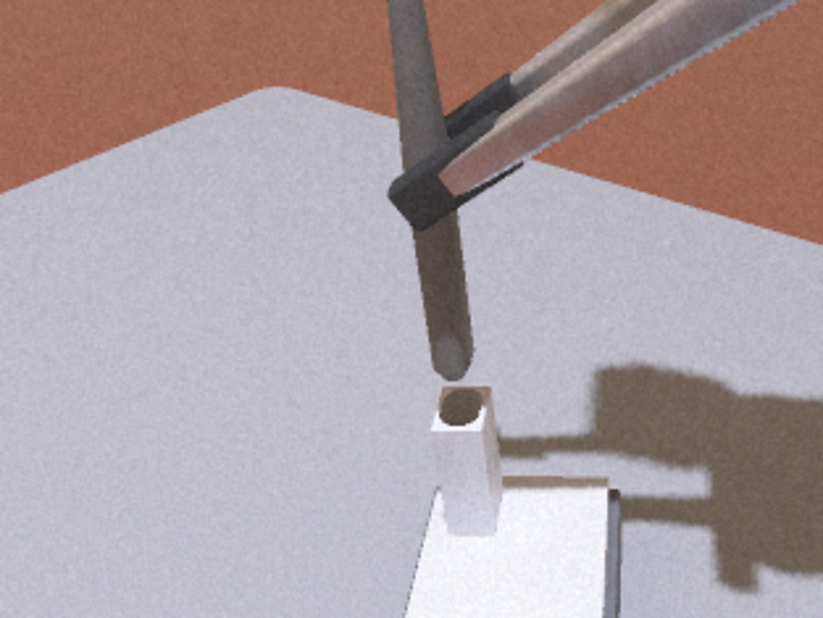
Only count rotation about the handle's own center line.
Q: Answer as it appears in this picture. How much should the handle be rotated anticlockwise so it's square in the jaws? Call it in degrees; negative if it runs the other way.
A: 0
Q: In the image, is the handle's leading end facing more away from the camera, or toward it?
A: away
